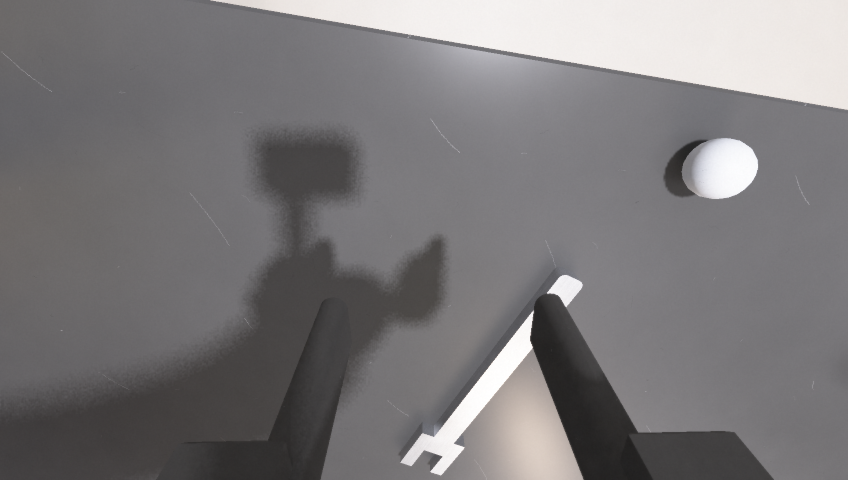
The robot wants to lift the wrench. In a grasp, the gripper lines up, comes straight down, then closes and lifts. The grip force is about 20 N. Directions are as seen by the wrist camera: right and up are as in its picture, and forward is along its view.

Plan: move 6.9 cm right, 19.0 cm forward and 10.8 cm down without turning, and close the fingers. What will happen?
A finger hits the wrench on the way in.
